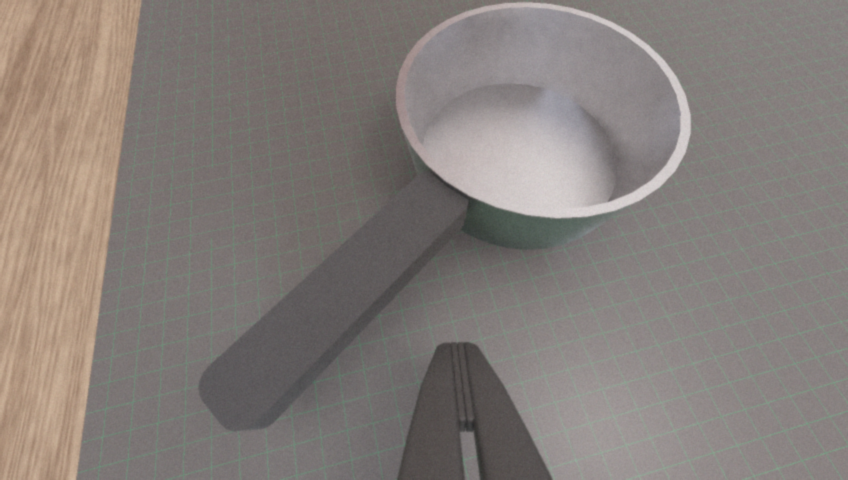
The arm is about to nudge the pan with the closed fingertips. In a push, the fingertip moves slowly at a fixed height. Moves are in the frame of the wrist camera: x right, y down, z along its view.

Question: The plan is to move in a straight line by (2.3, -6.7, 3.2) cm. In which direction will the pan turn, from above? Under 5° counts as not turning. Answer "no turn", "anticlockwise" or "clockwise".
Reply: no turn

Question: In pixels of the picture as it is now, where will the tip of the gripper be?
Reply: (505, 157)

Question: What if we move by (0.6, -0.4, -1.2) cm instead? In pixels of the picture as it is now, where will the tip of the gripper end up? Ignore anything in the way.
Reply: (481, 345)

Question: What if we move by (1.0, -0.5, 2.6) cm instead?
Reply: (475, 313)

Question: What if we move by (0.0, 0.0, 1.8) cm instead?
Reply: (452, 333)

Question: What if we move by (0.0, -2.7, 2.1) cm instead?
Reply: (451, 259)
